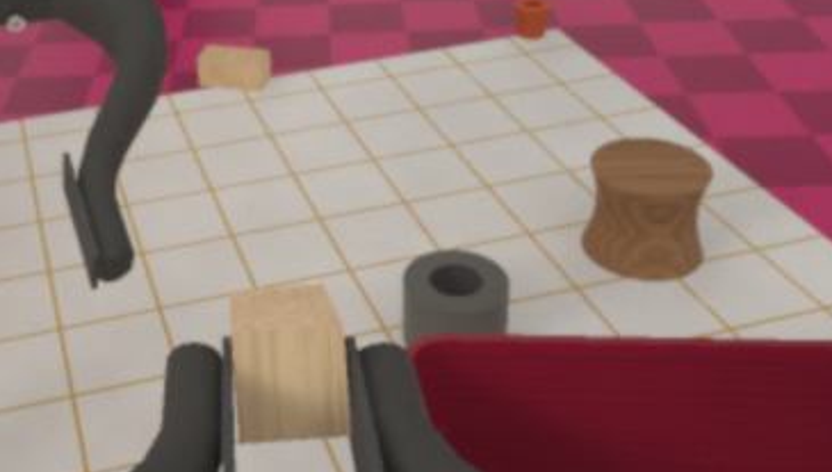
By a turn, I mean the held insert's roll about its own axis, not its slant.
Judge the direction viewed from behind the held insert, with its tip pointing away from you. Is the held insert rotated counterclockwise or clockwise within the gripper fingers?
Counterclockwise
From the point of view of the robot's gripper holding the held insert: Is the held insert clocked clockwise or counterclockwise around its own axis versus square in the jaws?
Counterclockwise
